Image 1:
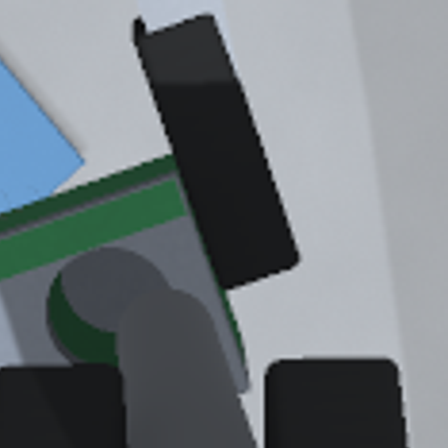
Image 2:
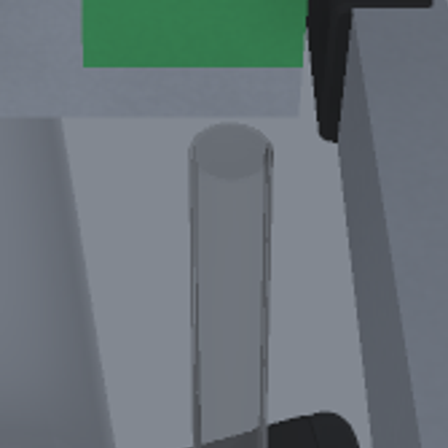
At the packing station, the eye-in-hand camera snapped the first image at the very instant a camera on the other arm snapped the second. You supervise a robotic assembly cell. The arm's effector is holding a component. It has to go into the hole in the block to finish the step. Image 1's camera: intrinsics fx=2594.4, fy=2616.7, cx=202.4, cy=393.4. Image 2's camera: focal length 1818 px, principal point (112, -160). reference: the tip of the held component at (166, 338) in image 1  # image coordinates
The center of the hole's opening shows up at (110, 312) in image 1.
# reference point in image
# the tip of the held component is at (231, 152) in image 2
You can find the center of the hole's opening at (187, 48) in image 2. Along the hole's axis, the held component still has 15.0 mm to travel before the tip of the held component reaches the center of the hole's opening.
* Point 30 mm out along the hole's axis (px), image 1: (99, 362)
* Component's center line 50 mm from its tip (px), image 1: (188, 445)
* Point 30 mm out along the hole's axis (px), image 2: (180, 272)
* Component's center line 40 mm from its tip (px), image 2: (229, 413)
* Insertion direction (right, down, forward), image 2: [0.00, -0.83, -0.56]
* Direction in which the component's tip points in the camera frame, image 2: [-0.03, -0.82, -0.57]
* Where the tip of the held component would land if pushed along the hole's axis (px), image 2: (236, 34)
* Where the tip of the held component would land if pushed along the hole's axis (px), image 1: (167, 315)

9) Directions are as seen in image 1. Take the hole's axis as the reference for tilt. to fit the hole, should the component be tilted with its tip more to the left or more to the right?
right

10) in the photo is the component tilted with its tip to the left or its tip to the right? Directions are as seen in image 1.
left

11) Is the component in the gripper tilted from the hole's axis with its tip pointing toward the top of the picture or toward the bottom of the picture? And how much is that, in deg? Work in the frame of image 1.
0°

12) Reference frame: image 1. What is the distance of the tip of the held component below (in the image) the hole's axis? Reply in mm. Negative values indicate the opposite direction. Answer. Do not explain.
0

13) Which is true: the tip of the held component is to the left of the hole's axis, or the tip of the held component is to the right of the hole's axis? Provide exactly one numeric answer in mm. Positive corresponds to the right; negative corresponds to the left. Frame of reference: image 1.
5

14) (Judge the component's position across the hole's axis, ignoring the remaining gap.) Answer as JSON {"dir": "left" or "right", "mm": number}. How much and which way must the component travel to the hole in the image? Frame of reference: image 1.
{"dir": "left", "mm": 5}

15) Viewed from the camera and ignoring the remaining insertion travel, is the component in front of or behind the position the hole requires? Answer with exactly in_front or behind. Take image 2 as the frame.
behind

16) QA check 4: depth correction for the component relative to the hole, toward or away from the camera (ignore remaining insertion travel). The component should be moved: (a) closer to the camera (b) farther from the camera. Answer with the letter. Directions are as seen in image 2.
a
